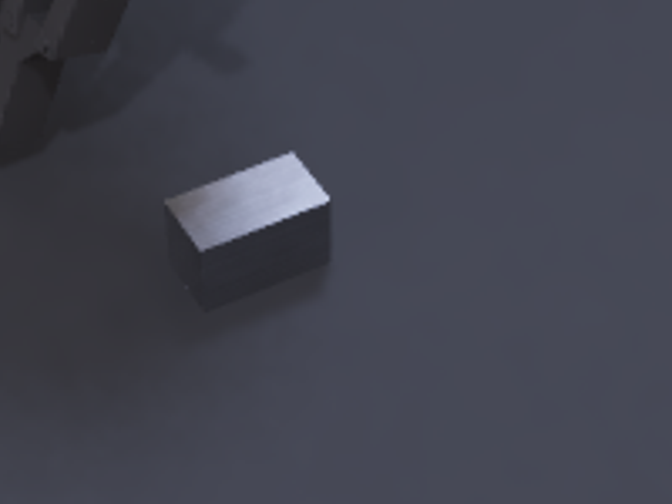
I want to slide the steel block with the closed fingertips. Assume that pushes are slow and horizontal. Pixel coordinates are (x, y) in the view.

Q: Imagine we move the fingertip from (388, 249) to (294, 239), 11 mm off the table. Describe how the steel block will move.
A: It slides, and turns counterclockwise by about 25° (seen from above).
